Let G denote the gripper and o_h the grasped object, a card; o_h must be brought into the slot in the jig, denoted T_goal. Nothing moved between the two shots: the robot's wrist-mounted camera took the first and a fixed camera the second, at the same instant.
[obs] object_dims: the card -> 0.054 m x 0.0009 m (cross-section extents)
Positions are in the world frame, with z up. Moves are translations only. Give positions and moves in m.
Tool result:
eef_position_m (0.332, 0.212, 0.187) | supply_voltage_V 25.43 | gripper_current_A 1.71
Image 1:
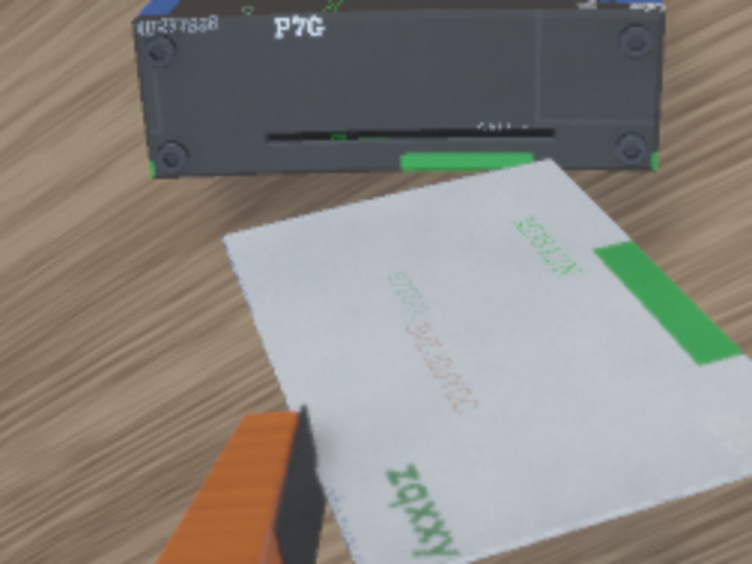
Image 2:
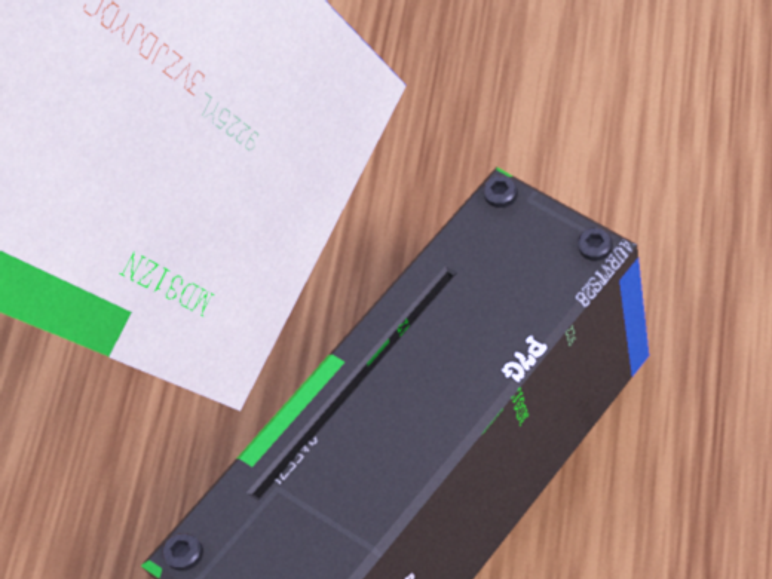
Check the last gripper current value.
1.71 A

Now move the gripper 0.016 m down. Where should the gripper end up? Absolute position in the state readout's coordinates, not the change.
(0.332, 0.212, 0.171)

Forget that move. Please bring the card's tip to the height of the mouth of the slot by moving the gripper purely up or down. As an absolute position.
(0.332, 0.212, 0.141)
